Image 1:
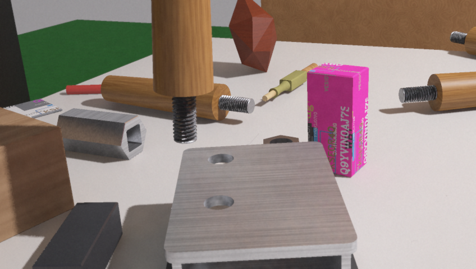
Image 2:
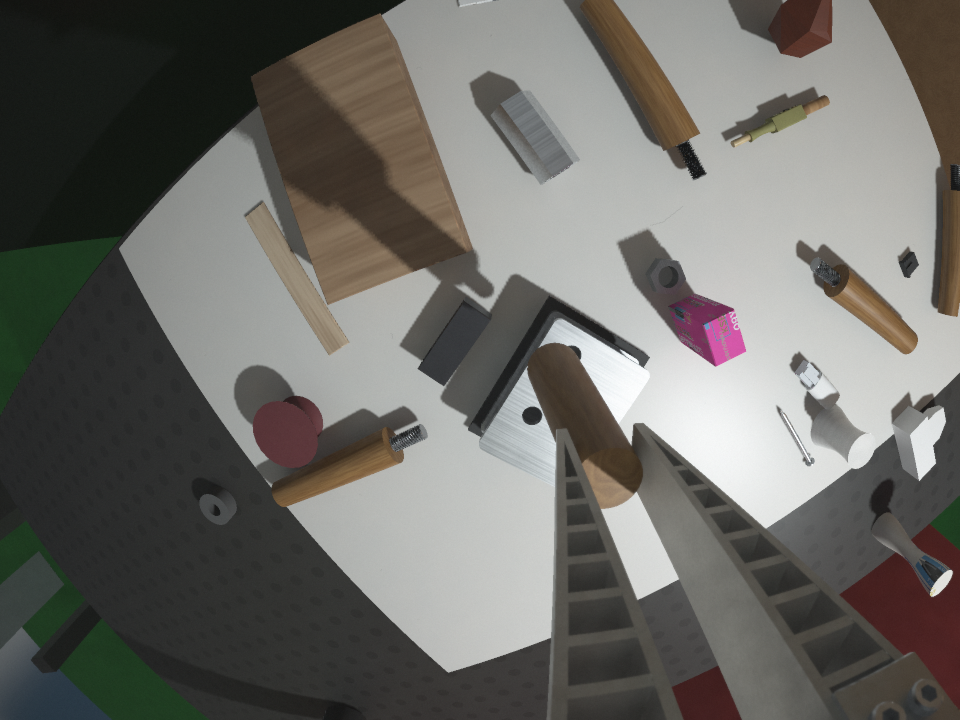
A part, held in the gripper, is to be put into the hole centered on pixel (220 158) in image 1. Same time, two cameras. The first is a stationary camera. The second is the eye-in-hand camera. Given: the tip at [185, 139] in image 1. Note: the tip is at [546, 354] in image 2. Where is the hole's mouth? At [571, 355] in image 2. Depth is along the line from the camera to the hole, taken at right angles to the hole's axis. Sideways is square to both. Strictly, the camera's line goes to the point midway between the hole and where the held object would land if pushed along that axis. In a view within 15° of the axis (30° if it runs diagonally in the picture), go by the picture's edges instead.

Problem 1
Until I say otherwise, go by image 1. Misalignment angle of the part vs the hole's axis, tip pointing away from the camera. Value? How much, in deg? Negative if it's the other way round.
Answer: -1
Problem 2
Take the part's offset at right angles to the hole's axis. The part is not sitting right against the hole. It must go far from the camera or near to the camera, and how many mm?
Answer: Far from the camera, by 3.0 mm.
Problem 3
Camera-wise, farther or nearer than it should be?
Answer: Nearer
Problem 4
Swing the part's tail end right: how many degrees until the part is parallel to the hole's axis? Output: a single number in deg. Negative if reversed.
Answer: -3
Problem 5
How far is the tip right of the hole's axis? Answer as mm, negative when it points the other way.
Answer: -14.1
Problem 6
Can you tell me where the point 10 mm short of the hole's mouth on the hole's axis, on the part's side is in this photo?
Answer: [219, 137]
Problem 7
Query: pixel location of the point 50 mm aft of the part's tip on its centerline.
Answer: [181, 17]
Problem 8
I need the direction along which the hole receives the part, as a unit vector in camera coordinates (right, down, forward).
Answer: [0.06, 0.93, 0.36]
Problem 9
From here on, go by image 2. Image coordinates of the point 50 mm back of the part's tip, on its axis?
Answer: [564, 390]
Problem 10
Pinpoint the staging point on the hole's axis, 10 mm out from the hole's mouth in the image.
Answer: [573, 360]
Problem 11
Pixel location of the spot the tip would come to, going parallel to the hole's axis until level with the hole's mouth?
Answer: [544, 349]
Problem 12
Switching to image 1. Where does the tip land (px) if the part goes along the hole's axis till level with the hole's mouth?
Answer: [187, 164]
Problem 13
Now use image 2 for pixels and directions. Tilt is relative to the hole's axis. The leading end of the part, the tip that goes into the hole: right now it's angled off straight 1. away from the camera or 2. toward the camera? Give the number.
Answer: 2
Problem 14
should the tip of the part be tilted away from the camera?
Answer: yes
